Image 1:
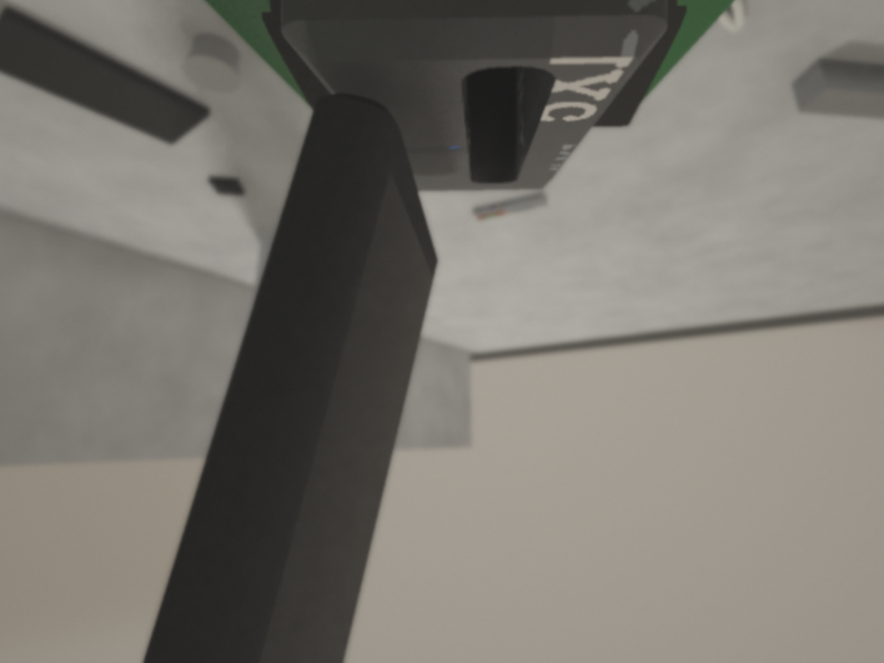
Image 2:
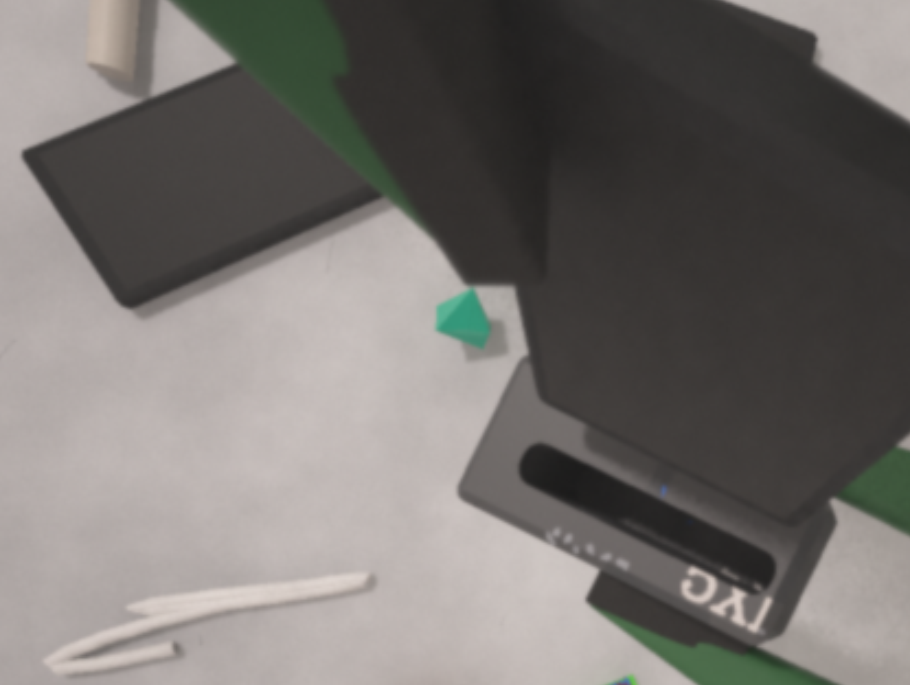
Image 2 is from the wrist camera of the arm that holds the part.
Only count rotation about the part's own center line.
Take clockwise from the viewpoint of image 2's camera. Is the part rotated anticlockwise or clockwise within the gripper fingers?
clockwise

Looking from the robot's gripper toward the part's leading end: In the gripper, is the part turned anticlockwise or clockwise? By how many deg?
27 deg clockwise

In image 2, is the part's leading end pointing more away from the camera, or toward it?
away
